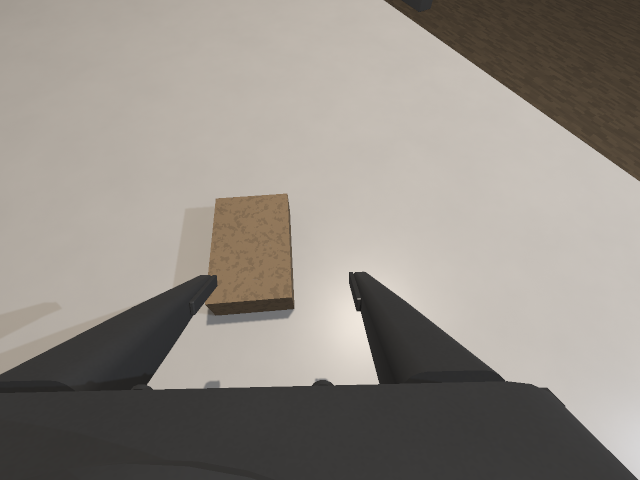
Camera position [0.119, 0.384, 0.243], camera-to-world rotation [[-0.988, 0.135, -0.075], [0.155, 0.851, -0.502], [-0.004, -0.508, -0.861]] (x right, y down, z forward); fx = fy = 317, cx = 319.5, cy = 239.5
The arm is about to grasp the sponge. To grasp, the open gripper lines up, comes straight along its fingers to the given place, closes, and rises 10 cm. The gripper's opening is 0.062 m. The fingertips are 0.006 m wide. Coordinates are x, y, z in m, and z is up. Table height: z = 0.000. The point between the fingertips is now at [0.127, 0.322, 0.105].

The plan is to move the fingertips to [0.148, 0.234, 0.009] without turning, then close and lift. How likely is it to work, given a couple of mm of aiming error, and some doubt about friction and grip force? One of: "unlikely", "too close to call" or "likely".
unlikely
